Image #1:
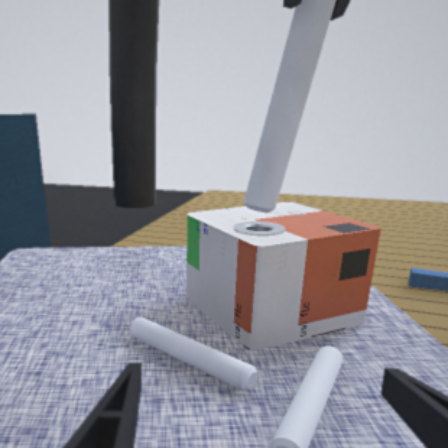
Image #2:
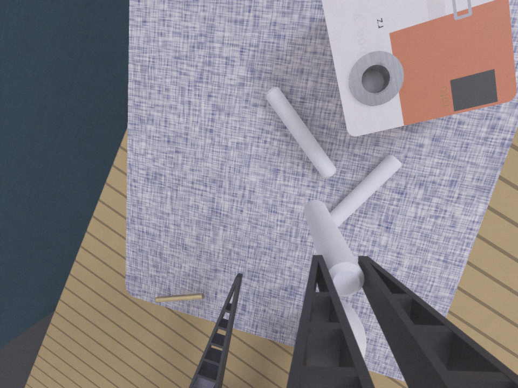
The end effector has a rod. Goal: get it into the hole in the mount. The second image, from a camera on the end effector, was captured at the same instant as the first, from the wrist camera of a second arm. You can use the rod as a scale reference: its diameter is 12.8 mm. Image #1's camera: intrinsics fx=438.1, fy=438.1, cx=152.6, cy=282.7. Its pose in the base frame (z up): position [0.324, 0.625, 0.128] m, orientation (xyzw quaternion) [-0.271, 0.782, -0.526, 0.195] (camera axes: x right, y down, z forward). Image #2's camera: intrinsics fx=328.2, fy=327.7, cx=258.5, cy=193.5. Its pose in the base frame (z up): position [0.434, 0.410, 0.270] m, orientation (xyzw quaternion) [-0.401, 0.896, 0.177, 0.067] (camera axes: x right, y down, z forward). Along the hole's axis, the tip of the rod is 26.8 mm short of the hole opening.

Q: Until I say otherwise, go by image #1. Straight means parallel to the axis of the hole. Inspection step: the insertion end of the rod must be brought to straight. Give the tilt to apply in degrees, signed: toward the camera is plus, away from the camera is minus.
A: -6°
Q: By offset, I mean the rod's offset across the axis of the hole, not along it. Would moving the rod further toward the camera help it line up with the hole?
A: No
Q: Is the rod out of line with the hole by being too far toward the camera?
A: Yes
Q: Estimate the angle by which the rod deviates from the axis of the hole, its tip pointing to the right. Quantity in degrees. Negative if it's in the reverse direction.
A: -11
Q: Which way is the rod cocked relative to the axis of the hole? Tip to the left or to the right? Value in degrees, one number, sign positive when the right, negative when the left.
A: -11
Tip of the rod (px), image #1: (257, 210)
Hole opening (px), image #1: (258, 227)
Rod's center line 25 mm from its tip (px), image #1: (275, 146)
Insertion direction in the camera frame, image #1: [0.02, 0.93, 0.37]
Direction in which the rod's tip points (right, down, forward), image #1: [-0.20, 0.93, 0.31]
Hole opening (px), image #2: (375, 78)
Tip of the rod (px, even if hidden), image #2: (314, 209)
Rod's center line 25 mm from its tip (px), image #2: (321, 224)
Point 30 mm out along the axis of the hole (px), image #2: (380, 75)
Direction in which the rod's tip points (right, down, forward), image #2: [0.04, -0.24, 0.97]
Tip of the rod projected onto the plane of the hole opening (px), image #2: (319, 196)
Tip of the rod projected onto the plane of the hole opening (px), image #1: (253, 272)
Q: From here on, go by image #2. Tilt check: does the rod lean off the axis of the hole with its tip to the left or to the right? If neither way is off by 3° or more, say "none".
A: Left
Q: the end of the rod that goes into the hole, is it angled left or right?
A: left
